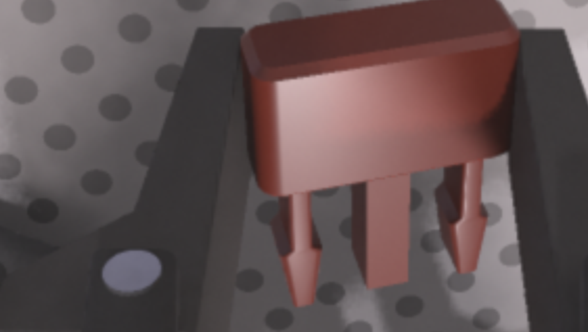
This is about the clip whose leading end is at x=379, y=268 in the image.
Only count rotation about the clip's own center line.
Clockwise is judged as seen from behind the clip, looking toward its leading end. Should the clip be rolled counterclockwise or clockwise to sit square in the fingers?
Clockwise
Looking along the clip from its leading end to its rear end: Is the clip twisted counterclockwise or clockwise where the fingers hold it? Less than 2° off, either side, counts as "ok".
Clockwise
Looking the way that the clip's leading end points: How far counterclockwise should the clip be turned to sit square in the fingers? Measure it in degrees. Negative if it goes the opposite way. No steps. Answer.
-16
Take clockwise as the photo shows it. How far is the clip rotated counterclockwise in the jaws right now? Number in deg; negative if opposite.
16
